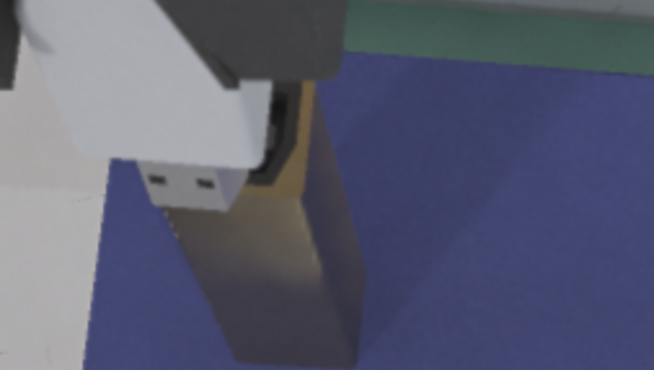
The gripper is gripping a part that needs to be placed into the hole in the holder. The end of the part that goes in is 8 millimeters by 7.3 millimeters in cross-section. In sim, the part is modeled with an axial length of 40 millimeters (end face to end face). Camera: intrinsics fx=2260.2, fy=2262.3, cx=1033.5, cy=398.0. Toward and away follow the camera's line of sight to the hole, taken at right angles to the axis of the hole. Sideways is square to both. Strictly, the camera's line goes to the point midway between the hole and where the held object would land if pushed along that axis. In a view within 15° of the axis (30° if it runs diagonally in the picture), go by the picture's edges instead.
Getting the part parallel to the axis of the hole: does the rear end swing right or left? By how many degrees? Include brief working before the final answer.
Tip at (196, 166)
20 mm back along its center line: (161, 58)
If it were straight, that would be at (150, 57)
The difference has a component of 9.8 px right
At about 14.64 px/mm, that's 9.8 / 14.64 = 0.7 mm
Its rear end leans asin(0.7 / 20) = 2° that way, so its tip points left
So: 2° left

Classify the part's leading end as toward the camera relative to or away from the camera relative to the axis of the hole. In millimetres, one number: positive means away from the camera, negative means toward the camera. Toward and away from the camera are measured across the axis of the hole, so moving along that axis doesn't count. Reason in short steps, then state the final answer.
Tip at (196, 166), hole at (233, 130)
Gap along the axis ≈ 8.4 mm
Pushed straight in, it lands at (212, 205)
Its miss has a component of 65.6 px toward the camera
Scale that way ≈ 11.14 px/mm
Offset = 65.6 / 11.14 = 5.9 mm
So: -5.9

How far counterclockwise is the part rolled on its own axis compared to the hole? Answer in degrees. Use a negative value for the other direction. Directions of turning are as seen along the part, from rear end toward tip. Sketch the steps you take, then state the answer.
Across its tip, its midline runs from (143, 162) to (248, 170)
Matched to the hole, that would run from (143, 162) to (248, 170)
So it's rolled about 0°
So: 0
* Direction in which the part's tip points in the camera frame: [-0.22, 0.29, 0.93]
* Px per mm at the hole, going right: 12.4
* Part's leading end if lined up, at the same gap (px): (218, 88)
